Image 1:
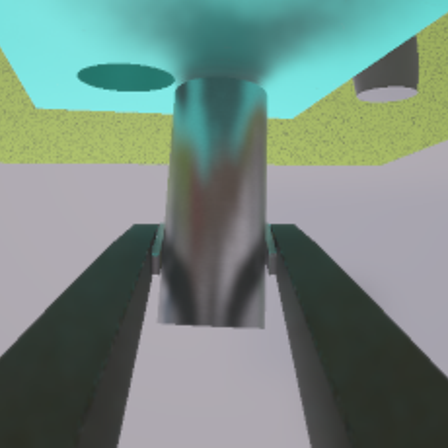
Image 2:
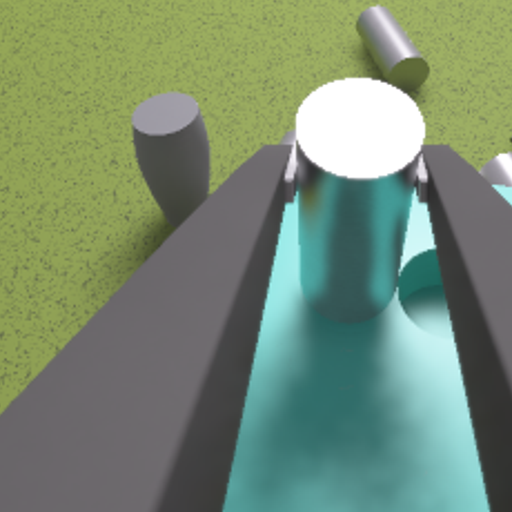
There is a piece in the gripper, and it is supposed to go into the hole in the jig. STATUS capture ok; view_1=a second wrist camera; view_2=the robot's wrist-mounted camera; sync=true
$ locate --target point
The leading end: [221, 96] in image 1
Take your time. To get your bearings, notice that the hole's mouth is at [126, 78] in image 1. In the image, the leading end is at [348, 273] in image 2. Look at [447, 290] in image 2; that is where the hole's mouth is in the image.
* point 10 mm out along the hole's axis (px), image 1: [125, 114]
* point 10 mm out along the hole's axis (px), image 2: [451, 266]
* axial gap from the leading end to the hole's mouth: 4.5 mm
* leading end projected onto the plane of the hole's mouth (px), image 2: [349, 284]
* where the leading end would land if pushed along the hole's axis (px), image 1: [221, 80]

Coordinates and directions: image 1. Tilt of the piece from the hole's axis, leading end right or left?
right

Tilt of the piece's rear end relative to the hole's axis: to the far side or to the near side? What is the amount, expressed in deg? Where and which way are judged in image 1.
7.4 deg to the near side

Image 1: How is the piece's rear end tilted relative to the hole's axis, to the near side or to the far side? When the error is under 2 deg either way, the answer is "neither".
near side
